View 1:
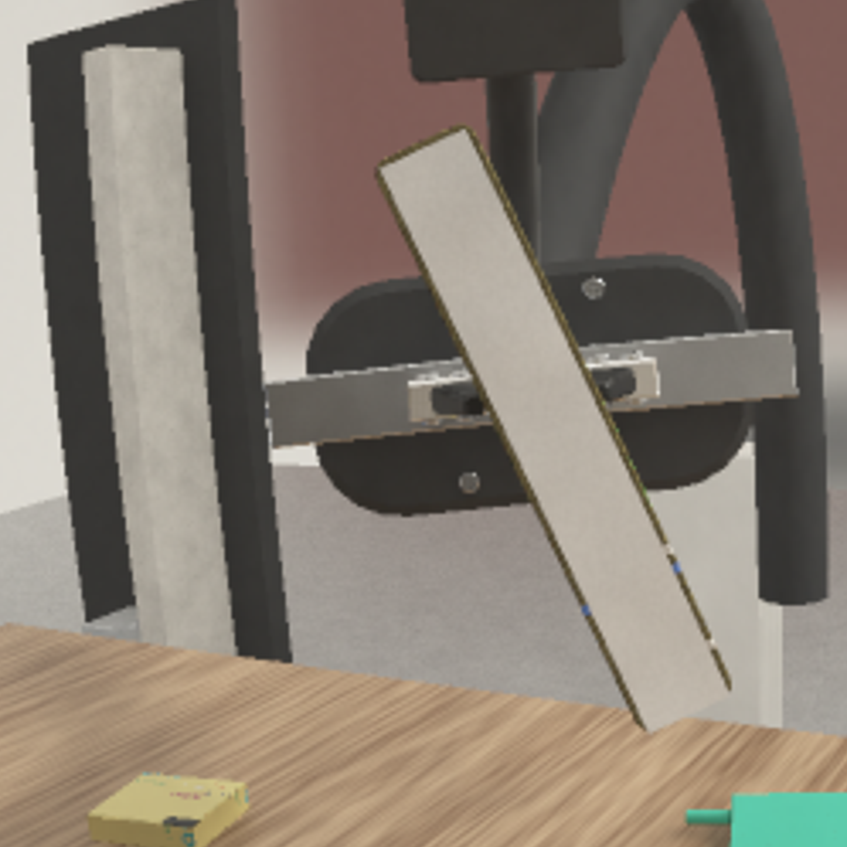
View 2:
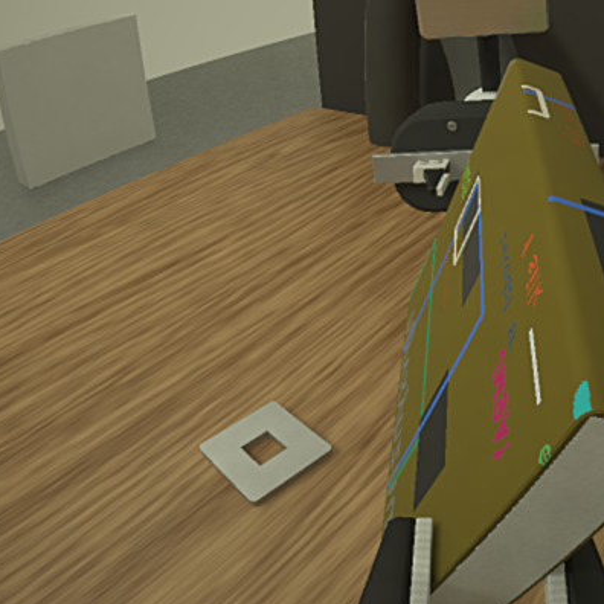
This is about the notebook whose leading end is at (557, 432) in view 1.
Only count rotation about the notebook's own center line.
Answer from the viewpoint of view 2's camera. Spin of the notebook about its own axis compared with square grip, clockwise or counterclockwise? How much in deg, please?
clockwise, 20°
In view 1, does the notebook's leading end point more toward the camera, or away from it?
toward
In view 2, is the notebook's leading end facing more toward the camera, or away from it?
away
